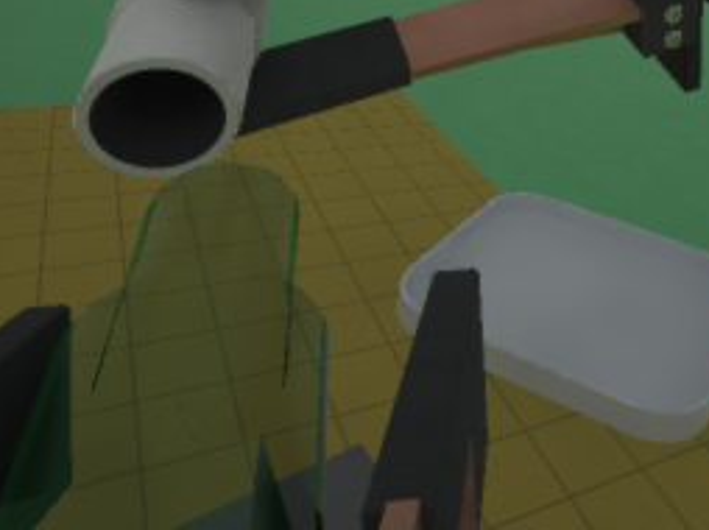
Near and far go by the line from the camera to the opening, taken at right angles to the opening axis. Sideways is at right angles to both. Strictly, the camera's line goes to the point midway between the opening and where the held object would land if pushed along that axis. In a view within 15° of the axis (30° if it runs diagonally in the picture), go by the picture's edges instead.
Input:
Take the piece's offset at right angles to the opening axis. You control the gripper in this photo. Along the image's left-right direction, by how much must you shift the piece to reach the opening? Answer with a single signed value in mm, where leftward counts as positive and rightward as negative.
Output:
+14.5 mm
